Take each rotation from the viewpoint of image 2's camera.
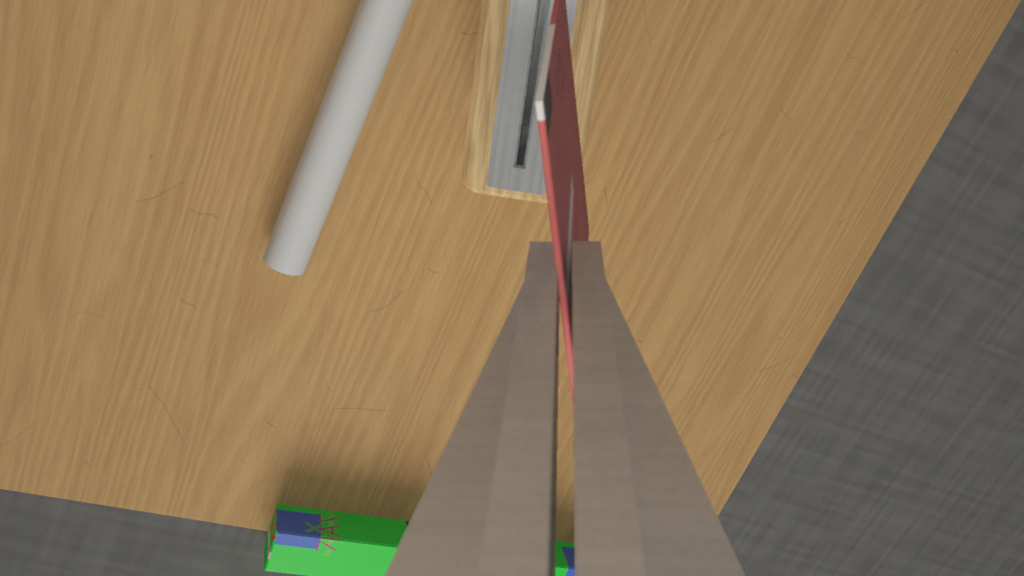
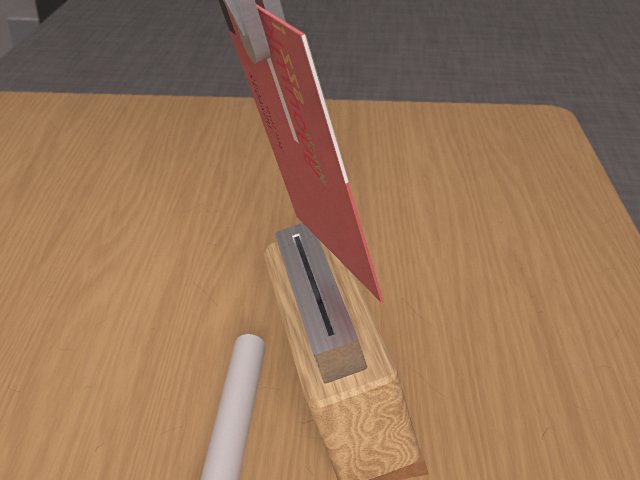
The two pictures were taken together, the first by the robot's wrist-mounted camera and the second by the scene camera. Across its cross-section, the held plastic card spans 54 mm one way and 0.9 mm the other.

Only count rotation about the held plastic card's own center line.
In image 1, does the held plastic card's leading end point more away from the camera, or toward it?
Away
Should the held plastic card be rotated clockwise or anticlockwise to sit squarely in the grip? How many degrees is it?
Clockwise, 5 degrees
